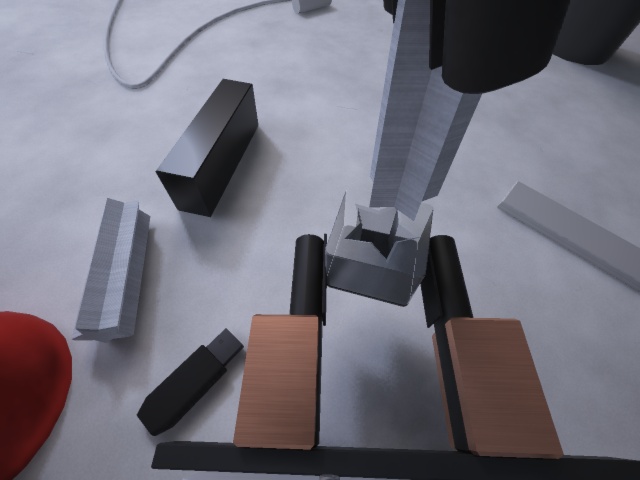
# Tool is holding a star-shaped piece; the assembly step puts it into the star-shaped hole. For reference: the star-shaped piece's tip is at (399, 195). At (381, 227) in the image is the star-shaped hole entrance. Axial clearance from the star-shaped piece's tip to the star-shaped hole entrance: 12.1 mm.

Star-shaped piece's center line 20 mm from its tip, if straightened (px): (413, 144)
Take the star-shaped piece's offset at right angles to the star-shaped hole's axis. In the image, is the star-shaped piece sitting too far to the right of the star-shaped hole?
Yes
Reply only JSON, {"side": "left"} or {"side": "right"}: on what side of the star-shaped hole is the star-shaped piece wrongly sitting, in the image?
{"side": "right"}
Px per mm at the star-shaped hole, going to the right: 2.8
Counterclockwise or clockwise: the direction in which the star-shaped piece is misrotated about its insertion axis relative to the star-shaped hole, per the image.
counterclockwise
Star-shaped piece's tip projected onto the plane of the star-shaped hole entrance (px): (392, 217)
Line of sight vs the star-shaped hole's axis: 38°
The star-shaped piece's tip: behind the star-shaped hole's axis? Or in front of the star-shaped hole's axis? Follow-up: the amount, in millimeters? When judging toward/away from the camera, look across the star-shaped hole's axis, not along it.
6 mm behind
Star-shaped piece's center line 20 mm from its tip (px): (413, 143)
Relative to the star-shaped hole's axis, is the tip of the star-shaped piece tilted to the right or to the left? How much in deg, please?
0°
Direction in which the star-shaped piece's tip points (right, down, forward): [0.01, 0.58, 0.82]
